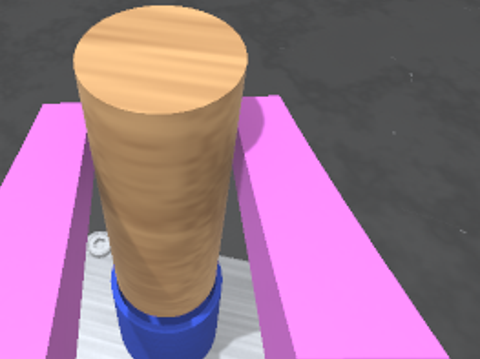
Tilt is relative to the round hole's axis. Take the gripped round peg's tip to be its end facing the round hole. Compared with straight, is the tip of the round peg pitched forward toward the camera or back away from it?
The tip is pitched back away from the camera.
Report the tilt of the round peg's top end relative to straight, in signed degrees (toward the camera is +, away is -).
+3°
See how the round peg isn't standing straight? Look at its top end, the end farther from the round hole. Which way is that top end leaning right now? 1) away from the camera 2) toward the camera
2
